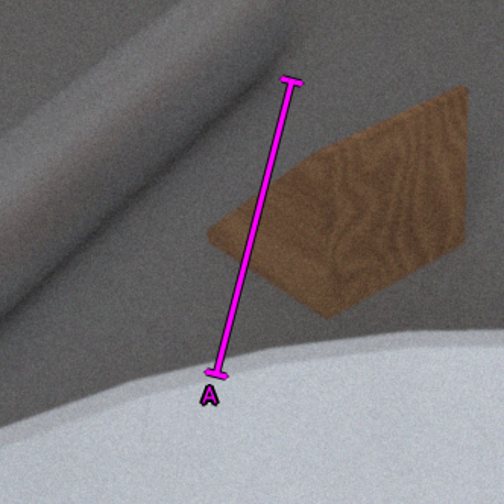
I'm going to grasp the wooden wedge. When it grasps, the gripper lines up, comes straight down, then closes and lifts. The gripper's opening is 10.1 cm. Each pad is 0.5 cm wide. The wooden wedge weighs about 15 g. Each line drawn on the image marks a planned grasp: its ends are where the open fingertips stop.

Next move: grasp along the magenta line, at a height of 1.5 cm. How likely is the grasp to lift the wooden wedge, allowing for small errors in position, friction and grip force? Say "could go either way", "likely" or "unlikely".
unlikely
